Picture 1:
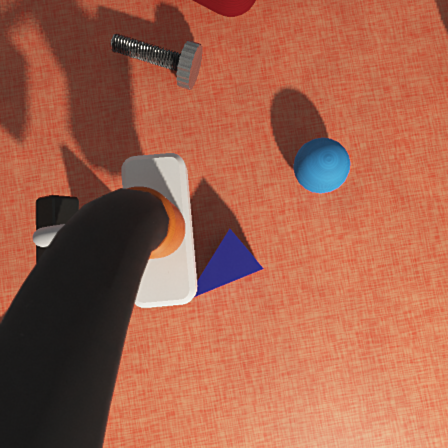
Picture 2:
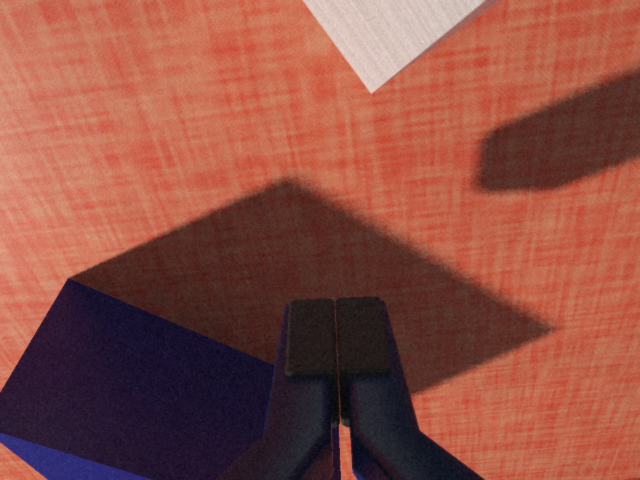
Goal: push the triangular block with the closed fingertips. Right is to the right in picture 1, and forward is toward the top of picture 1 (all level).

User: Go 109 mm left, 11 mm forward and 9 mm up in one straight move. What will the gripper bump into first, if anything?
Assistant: The pyramid
